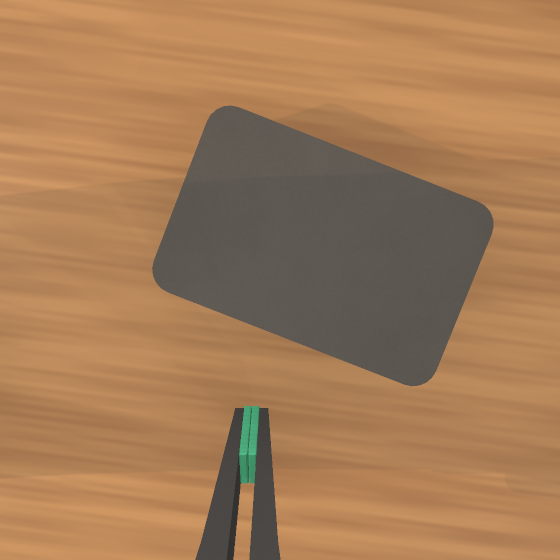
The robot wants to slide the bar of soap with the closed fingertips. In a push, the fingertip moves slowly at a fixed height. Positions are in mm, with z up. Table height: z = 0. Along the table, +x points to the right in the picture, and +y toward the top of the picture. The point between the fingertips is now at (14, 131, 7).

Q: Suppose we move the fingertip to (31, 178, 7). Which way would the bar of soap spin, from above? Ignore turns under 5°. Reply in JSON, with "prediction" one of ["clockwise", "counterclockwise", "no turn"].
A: {"prediction": "no turn"}

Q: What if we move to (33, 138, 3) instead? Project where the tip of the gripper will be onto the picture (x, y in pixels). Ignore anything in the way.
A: (306, 398)

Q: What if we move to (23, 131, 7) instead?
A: (278, 419)

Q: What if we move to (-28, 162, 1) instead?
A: (134, 328)

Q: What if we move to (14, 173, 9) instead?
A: (251, 299)
